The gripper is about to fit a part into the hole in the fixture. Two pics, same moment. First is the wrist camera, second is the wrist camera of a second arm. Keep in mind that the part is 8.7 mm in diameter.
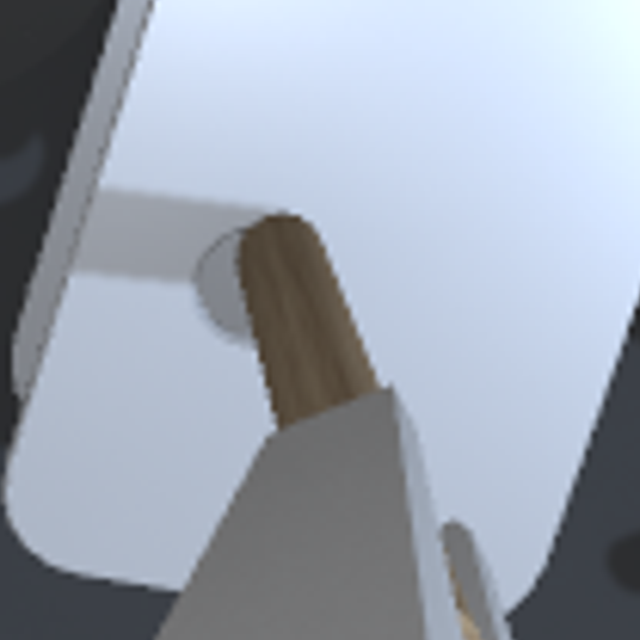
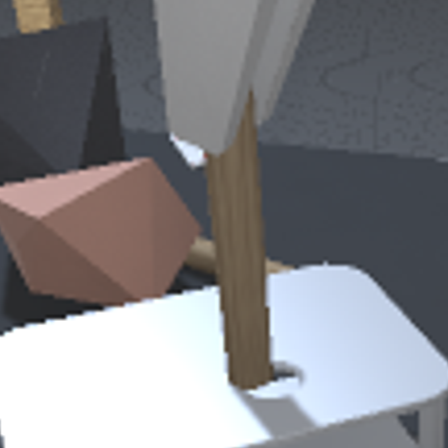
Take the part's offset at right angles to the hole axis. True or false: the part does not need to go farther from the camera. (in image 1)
False
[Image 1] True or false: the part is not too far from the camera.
True
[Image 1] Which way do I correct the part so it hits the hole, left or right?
left
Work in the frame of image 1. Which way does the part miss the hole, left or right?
right
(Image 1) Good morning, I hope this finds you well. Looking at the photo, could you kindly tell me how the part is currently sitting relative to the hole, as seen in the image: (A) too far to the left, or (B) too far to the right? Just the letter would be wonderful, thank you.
B
